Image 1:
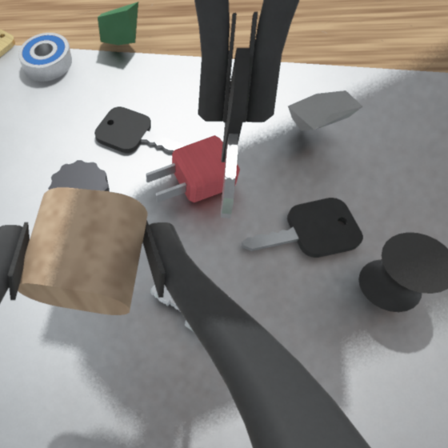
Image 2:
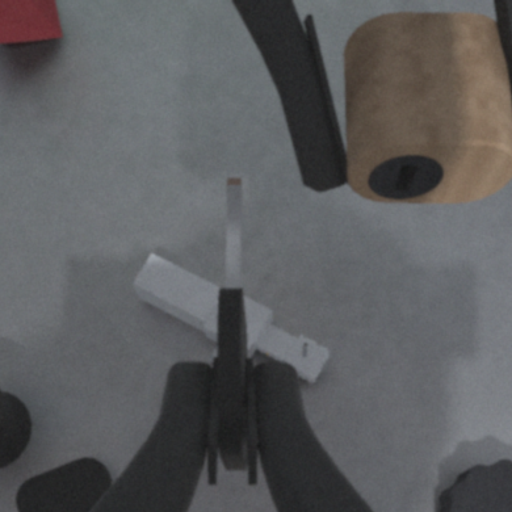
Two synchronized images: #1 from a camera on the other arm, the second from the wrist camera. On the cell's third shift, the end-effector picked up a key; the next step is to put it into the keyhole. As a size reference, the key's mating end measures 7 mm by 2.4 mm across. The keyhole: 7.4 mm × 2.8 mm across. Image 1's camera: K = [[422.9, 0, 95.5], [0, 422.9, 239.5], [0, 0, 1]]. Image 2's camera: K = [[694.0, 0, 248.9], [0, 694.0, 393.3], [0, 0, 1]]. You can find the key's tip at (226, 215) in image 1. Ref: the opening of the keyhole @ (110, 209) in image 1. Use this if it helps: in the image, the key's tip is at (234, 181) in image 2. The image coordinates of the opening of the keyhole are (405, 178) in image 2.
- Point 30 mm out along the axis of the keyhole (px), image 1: (130, 121)
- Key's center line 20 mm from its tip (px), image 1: (231, 153)
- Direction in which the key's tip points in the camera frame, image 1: [-0.20, 0.88, -0.43]
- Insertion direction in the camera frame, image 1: [-0.21, 0.90, -0.39]
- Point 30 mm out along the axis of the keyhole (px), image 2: (415, 336)
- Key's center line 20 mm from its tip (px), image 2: (234, 286)
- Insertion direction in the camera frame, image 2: [0.02, -0.95, 0.30]
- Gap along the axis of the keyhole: 1 mm
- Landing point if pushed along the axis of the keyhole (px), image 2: (235, 175)
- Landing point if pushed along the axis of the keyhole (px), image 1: (225, 220)

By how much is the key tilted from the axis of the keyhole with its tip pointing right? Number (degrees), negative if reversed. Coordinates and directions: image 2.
-1

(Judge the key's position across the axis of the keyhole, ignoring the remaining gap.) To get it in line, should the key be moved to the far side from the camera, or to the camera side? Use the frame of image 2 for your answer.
To the far side from the camera, 3 mm.

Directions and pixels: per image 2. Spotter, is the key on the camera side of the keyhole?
Yes

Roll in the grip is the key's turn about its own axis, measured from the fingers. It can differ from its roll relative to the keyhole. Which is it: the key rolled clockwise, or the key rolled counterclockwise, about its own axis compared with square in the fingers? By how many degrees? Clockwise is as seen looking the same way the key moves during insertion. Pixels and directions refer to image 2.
3° counterclockwise

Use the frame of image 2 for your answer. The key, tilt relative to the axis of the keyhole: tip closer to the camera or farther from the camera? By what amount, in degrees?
2° closer

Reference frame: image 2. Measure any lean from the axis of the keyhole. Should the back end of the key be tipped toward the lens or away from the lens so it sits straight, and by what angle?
Toward the lens, 2°

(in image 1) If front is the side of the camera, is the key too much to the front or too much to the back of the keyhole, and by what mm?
Too much to the front, 4 mm.

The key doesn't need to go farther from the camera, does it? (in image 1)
Yes, it does.

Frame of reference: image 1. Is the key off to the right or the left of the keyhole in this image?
The right

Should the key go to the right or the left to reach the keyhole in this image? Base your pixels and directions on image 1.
The left
